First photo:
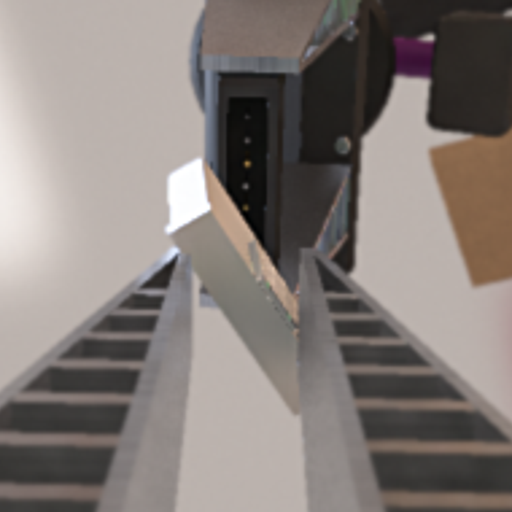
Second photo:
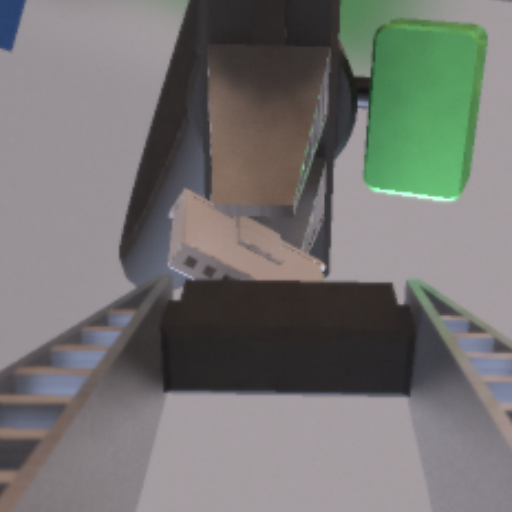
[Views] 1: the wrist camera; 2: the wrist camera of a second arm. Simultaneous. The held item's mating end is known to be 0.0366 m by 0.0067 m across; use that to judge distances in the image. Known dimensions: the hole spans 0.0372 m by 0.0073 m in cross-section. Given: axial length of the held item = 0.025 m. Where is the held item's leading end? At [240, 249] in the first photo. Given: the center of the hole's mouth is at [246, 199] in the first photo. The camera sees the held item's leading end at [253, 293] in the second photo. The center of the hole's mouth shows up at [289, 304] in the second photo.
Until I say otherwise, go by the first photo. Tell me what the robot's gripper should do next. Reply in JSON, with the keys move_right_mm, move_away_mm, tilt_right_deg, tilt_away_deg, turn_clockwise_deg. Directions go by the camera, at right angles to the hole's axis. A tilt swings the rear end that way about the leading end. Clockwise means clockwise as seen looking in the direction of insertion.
{"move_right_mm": 0.7, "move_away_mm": -7.4, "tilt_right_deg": -5, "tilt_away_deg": -5, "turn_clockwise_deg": 32}
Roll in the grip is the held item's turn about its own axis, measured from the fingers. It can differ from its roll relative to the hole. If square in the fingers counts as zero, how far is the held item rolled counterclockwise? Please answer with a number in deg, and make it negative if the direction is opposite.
31
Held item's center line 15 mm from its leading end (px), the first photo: [248, 288]
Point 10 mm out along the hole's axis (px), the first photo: [245, 216]
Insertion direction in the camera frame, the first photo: [0.01, -0.32, 0.95]
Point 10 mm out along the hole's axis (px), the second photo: [289, 283]
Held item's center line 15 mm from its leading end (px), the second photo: [250, 259]
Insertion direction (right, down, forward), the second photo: [0.00, 0.40, -0.91]
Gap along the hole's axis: 6 mm
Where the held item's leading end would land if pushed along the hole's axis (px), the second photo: [251, 307]
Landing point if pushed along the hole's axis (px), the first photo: [241, 238]
